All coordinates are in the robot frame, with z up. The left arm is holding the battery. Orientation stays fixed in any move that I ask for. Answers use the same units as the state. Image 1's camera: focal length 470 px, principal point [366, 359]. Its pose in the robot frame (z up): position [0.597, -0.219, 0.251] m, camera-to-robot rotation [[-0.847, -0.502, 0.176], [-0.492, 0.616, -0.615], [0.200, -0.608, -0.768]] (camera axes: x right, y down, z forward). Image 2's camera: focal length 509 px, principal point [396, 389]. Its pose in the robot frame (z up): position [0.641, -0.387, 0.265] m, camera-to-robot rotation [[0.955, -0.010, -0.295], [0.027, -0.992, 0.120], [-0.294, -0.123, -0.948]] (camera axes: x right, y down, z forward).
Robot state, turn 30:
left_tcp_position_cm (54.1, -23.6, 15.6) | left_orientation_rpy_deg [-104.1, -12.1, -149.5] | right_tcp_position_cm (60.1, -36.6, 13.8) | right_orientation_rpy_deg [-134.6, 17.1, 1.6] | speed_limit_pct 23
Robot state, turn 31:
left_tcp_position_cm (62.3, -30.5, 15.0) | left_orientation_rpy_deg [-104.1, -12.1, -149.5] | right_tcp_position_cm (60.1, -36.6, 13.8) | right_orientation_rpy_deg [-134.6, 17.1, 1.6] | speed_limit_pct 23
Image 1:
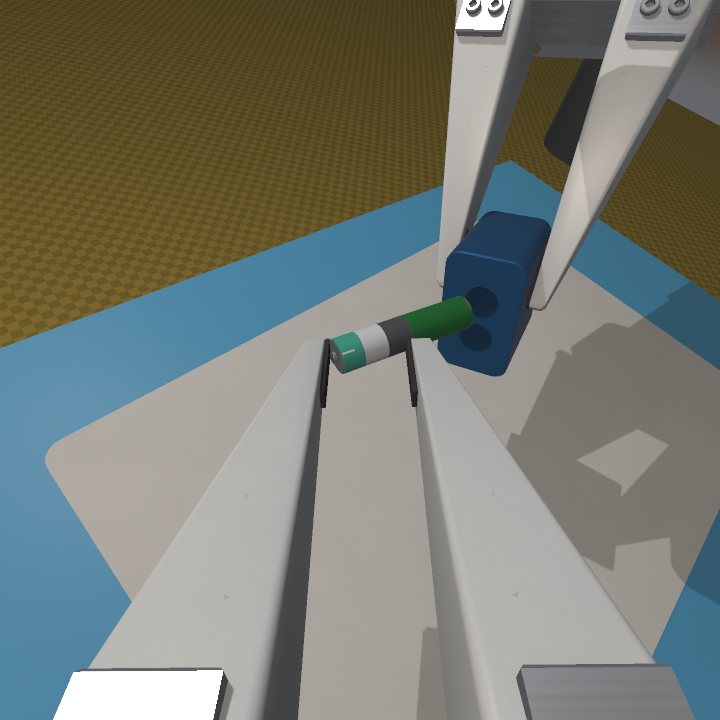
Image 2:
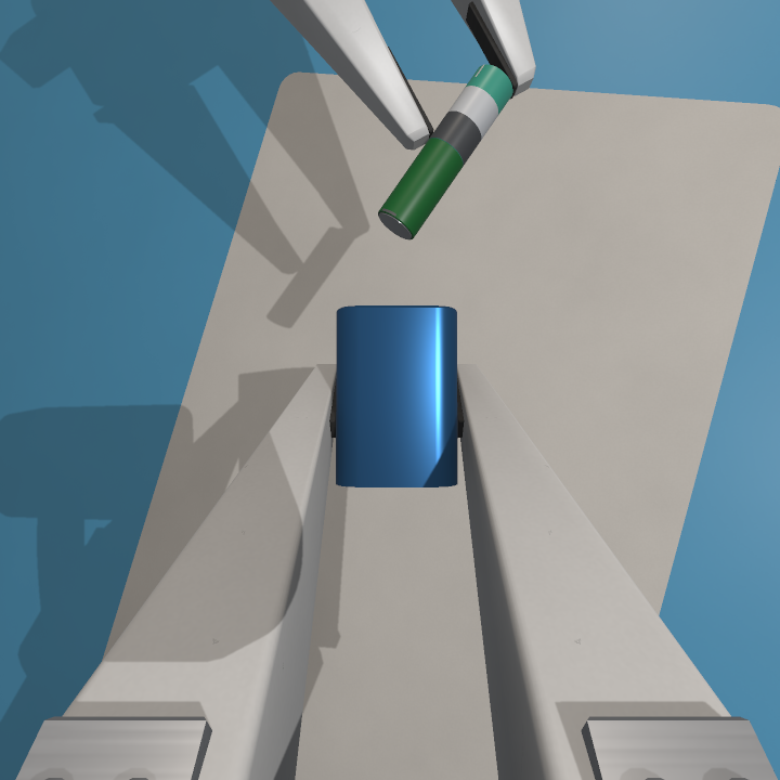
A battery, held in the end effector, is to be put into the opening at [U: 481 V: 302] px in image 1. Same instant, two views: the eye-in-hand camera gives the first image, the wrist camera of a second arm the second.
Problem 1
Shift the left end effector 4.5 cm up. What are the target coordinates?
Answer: (62.3, -30.5, 19.5)
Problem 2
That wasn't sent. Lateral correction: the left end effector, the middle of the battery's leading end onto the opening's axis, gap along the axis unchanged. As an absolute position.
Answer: (62.0, -30.4, 14.2)
